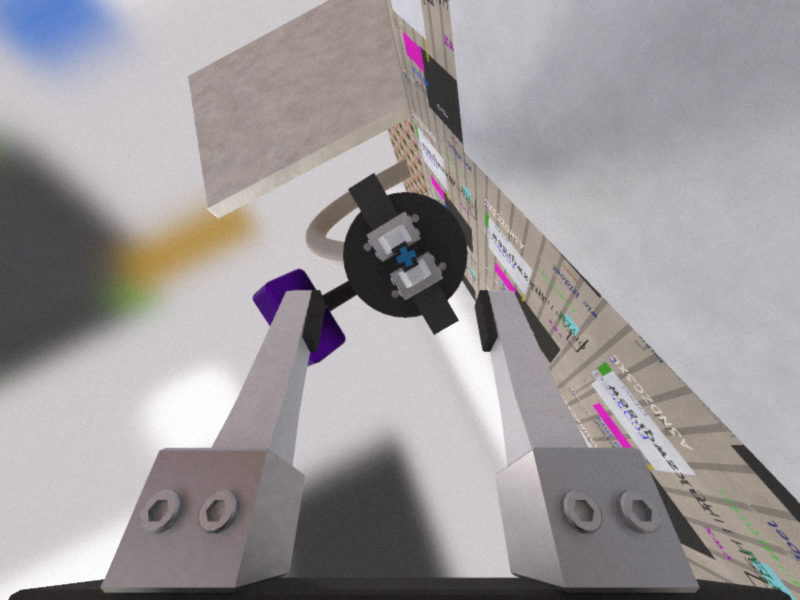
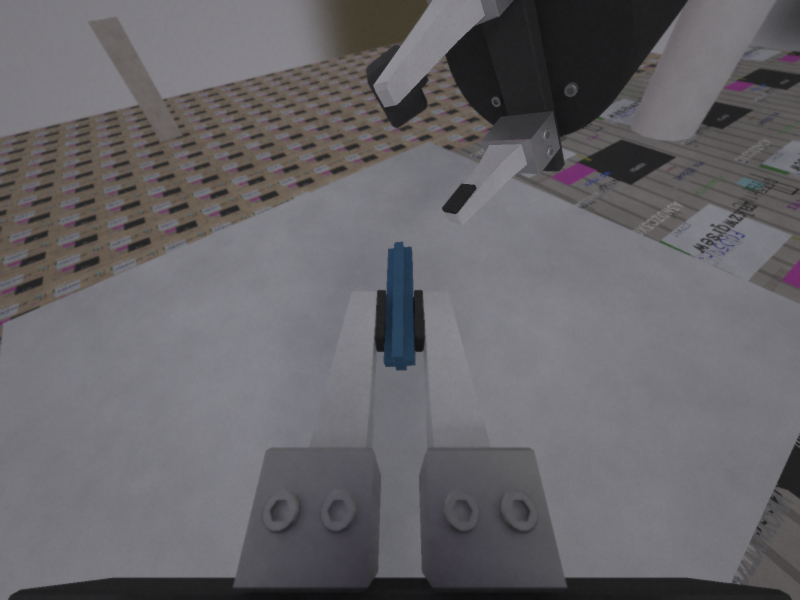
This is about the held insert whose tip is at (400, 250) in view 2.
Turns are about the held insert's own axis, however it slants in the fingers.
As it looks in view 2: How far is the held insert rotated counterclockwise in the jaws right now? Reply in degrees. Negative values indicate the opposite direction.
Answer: +8.2
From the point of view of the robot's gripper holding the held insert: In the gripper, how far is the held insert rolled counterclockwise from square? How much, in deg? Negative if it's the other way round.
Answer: +8.2
